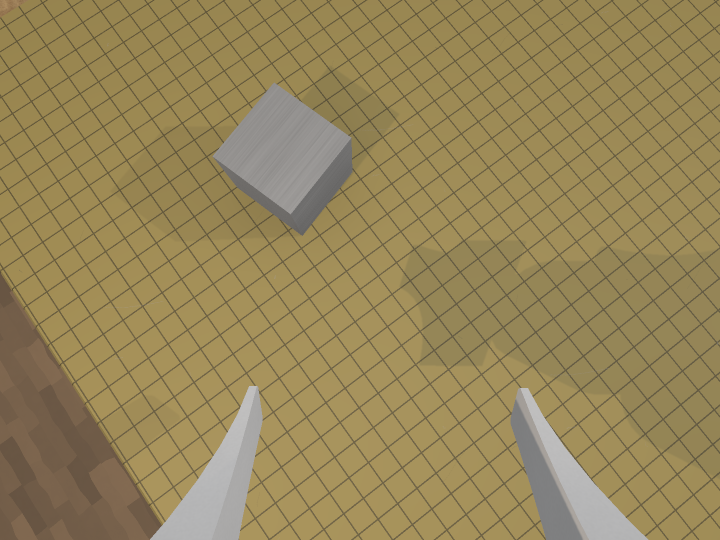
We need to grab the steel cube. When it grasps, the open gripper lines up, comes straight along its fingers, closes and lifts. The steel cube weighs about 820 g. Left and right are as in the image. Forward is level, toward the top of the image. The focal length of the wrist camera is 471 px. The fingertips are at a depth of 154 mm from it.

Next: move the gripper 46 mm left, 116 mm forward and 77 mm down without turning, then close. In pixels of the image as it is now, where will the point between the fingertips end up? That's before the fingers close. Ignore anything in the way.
[287, 154]

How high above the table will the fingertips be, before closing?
26 mm

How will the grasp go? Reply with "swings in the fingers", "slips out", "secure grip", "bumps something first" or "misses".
secure grip
